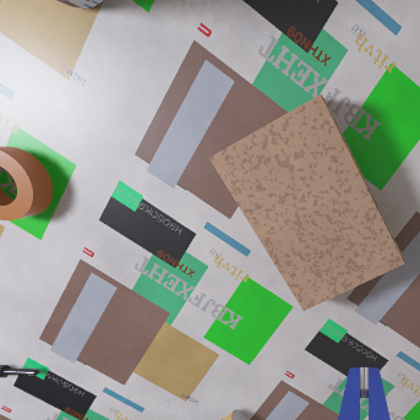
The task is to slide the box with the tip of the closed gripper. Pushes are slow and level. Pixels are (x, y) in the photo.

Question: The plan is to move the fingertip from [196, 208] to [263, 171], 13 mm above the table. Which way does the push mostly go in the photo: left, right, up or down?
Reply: right

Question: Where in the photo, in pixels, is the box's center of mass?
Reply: [313, 209]

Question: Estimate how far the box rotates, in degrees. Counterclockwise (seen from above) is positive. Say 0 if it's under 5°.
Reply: -18
